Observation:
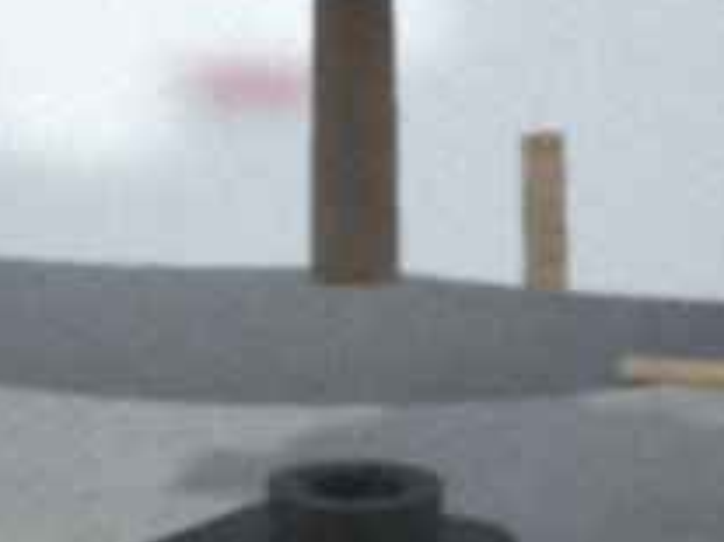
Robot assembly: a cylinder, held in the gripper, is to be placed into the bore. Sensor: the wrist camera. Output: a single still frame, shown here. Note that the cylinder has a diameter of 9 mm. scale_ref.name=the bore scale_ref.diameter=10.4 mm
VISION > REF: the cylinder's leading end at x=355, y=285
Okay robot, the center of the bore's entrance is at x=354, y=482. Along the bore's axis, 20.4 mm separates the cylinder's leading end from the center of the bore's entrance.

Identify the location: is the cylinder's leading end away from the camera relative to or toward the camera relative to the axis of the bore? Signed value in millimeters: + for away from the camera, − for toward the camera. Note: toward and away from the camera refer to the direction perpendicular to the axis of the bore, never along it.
1
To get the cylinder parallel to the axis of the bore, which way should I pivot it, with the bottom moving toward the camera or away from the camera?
away
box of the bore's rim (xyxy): [301, 468, 407, 498]
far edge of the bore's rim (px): x=354, y=468
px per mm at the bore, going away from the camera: 2.9
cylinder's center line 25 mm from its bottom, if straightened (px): x=355, y=40
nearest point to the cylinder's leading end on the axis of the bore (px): x=354, y=286
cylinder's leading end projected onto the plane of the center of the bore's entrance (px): x=355, y=479
